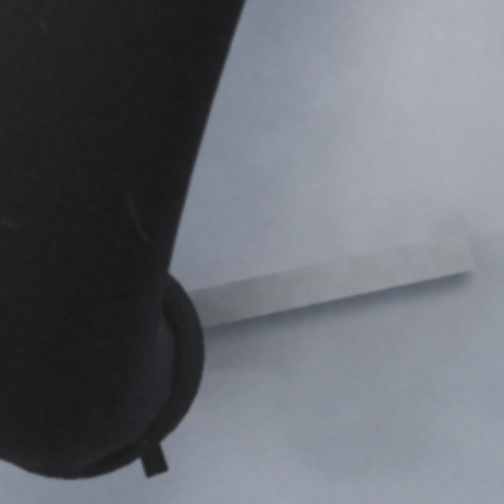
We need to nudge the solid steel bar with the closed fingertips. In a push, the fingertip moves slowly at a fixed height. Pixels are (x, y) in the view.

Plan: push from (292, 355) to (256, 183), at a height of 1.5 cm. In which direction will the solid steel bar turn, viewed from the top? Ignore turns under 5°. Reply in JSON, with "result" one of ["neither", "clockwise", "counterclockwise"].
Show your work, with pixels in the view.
In the view, it goes mostly up.
The center of mass is at (323, 282).
The push's line passes left of the center of mass.
Pushing up, left of the center of mass, turns it clockwise.
Answer: {"result": "clockwise"}
